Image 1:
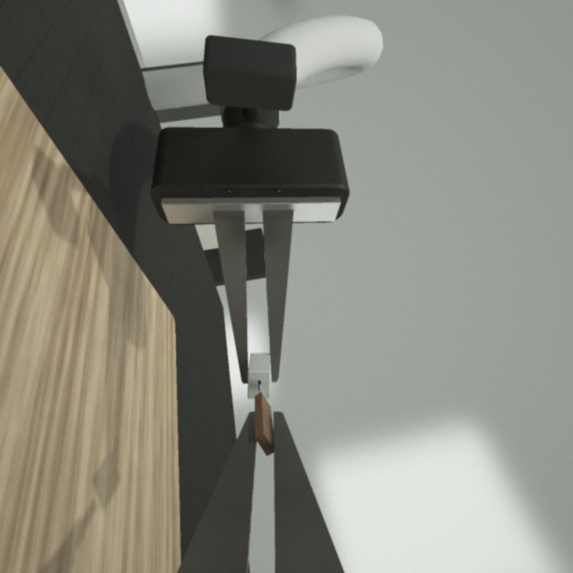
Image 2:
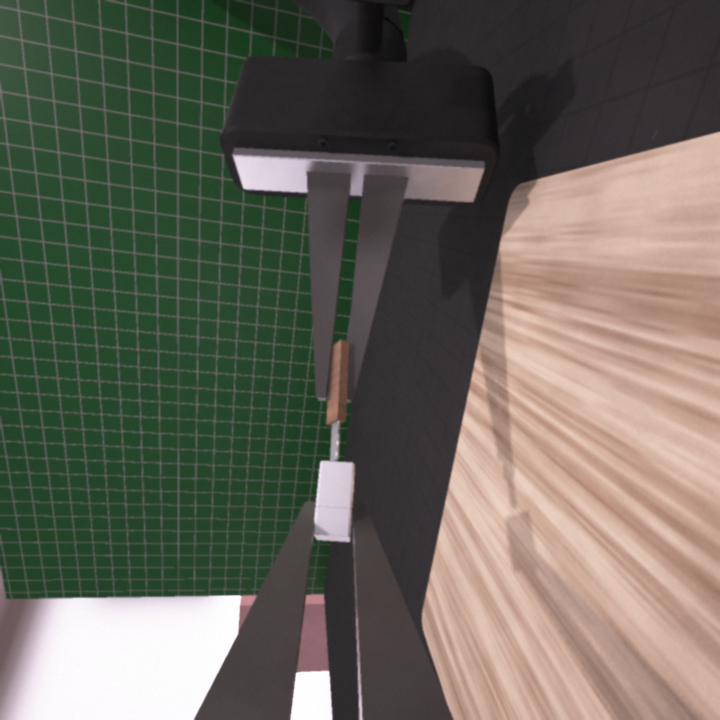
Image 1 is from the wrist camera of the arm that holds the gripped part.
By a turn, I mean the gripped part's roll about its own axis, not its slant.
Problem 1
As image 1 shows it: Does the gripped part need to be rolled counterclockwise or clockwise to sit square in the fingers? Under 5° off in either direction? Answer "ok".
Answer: clockwise

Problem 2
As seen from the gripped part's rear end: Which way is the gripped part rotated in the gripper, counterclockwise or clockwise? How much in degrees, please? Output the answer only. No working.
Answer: 31° counterclockwise
